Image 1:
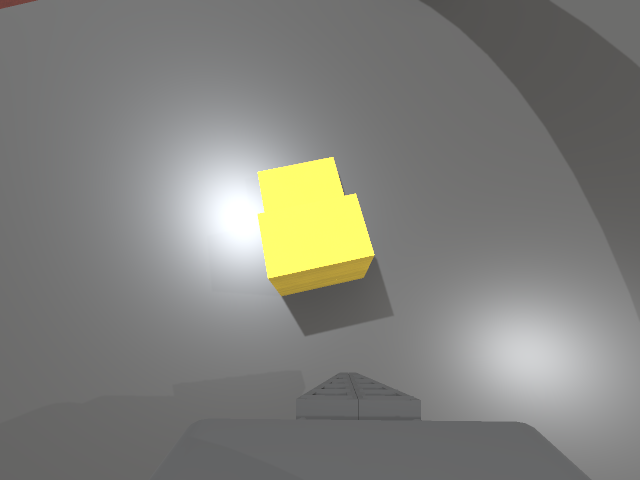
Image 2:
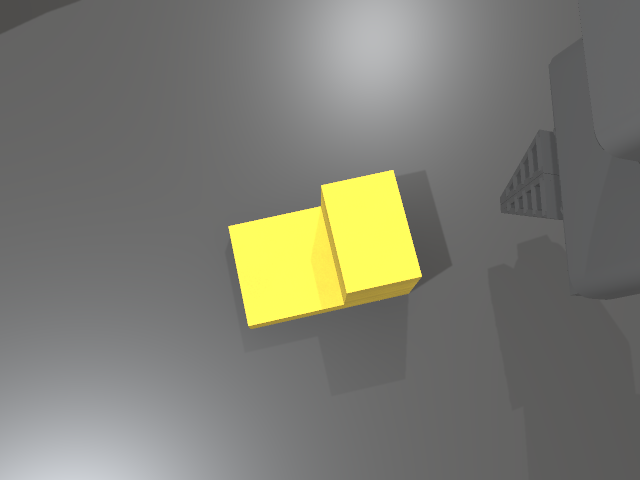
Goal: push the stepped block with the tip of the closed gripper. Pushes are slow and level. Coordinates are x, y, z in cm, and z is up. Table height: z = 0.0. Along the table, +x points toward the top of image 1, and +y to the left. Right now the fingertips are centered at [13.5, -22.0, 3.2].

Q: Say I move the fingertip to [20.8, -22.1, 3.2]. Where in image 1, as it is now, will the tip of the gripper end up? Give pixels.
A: [346, 235]

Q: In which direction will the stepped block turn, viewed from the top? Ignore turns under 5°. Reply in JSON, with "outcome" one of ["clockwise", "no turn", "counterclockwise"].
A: {"outcome": "counterclockwise"}

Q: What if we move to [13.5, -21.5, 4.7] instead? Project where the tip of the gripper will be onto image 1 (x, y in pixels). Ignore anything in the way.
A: [339, 385]

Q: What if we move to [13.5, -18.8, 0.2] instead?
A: [286, 377]

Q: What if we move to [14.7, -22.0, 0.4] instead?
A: [343, 354]

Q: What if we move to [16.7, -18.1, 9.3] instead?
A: [234, 287]
